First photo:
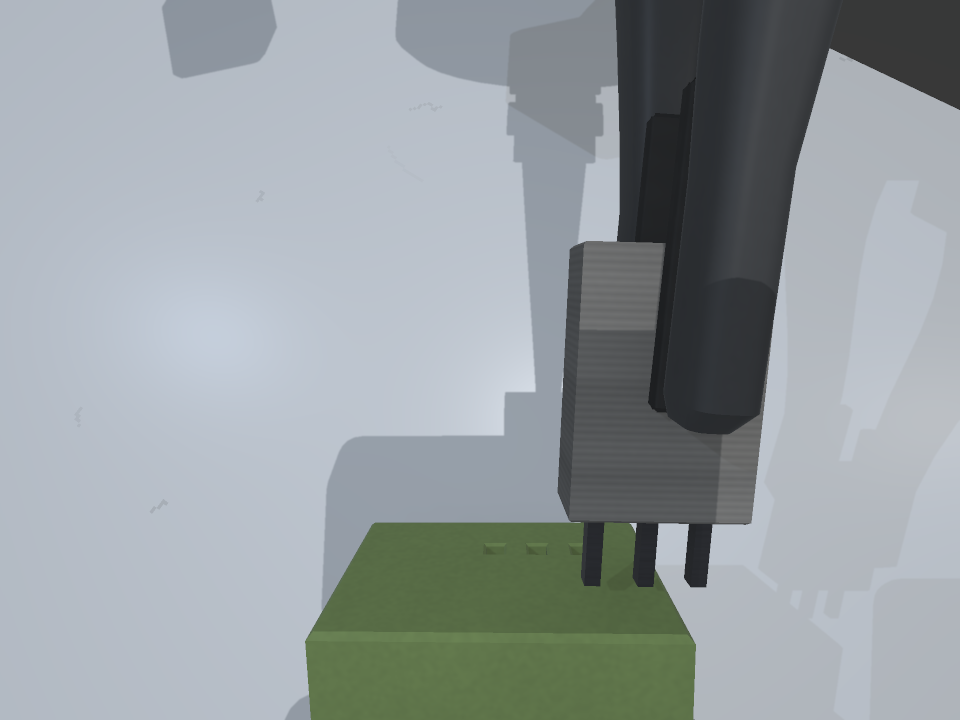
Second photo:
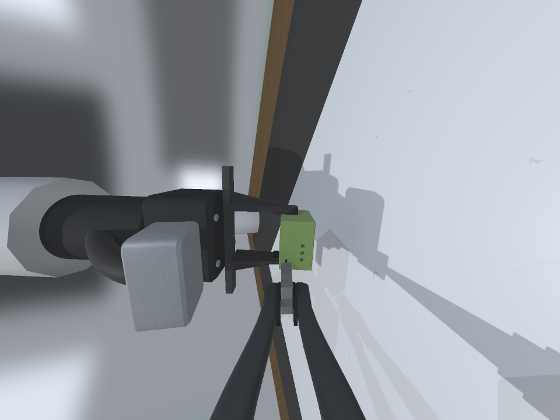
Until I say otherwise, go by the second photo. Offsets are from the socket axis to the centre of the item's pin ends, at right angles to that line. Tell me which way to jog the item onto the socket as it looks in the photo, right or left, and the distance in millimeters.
Right, 12.3 millimeters
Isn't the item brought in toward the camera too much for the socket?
No
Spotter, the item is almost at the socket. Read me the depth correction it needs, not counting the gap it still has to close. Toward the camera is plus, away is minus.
+7.1 mm
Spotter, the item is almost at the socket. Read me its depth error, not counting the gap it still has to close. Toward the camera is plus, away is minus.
-7.1 mm
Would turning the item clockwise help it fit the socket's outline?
Yes.
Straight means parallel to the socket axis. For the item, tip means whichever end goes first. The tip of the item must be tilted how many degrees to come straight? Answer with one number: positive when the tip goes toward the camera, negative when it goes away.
-2.6°
